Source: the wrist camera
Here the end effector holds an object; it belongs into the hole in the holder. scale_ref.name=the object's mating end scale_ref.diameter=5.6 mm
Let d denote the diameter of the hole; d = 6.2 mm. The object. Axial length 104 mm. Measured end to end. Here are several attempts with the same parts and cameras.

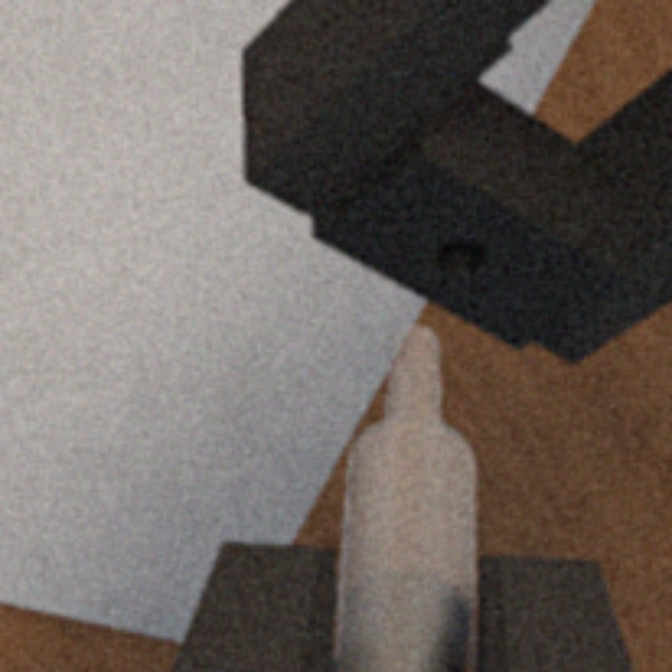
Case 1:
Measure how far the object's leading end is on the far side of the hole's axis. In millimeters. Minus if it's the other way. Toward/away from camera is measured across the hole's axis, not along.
-6.9

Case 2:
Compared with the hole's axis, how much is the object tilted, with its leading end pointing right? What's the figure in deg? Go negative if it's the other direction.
2

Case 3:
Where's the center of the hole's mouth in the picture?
(461, 257)

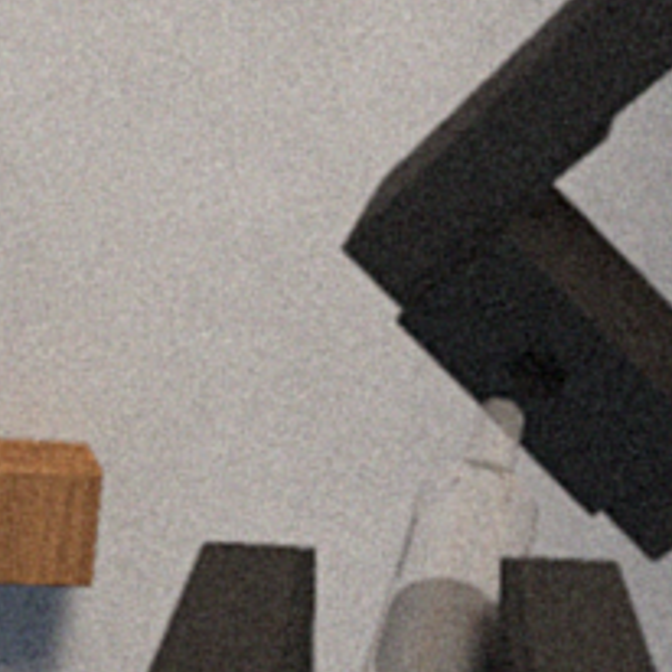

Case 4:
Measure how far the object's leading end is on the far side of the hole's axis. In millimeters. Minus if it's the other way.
-0.4

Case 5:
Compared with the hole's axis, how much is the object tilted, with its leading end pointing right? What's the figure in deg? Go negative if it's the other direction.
-5

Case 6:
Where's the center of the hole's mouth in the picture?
(537, 374)

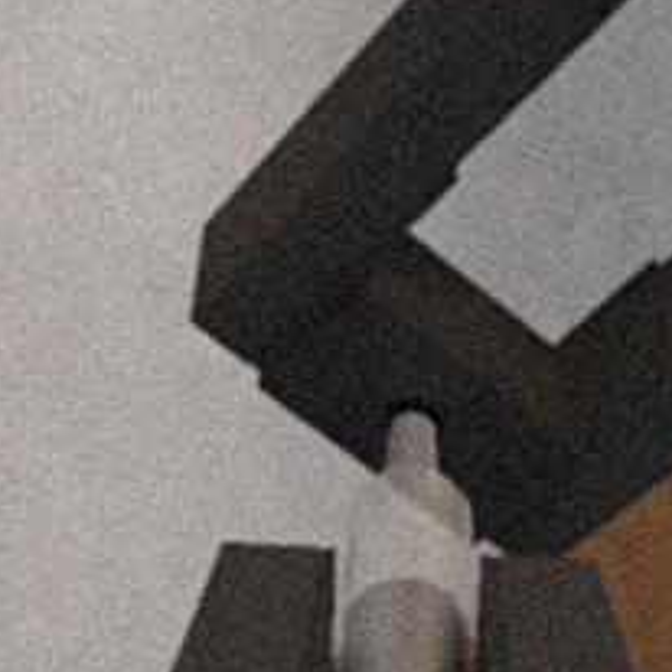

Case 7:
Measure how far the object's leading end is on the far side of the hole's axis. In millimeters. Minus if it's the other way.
-0.1

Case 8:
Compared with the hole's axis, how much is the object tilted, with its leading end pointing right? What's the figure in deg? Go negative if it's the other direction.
0

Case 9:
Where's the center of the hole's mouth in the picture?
(410, 420)

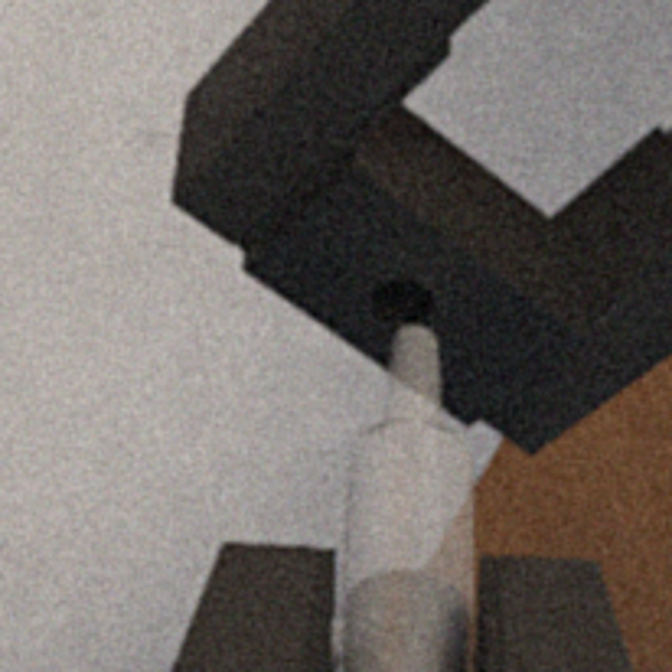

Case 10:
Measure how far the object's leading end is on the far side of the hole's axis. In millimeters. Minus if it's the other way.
3.2

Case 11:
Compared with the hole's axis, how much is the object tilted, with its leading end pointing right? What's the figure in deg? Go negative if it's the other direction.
0

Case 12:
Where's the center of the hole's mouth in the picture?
(402, 302)

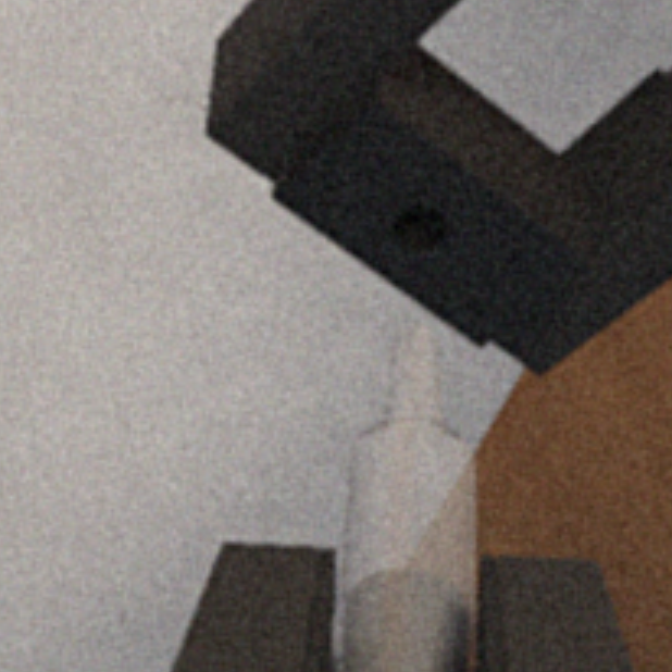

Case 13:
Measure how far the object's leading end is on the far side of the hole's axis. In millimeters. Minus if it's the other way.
0.0

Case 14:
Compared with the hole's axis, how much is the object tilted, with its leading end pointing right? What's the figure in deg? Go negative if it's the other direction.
0

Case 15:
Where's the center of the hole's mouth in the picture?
(419, 228)
